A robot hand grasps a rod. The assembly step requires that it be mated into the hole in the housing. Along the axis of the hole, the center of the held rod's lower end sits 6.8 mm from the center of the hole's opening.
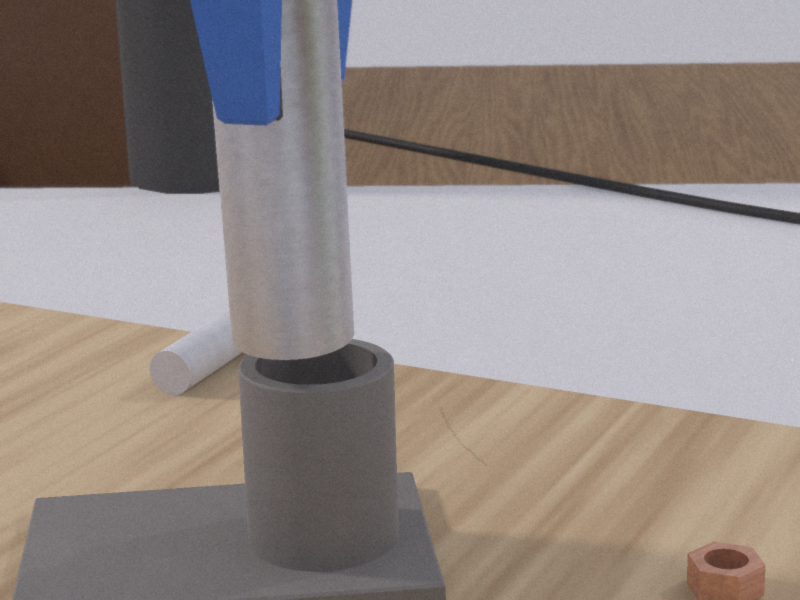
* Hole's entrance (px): (316, 362)
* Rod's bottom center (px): (293, 335)
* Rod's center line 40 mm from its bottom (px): (279, 132)
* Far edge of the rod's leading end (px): (292, 313)
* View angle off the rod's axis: 68°
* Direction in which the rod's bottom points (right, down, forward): [0.03, 0.93, 0.36]
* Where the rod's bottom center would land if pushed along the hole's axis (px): (294, 368)
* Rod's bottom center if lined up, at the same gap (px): (314, 329)
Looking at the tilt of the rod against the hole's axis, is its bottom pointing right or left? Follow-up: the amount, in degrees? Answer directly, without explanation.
Right, 1°
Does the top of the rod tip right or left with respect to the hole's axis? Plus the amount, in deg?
Left, 1°
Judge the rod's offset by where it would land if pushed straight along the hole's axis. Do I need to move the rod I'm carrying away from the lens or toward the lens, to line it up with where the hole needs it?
I need to move it away from the lens.
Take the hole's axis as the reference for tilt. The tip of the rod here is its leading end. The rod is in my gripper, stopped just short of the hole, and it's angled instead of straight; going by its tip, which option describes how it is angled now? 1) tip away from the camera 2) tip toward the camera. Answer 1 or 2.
1
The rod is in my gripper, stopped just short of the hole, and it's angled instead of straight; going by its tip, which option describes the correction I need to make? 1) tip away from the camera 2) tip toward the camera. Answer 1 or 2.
2
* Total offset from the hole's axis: 5.1 mm
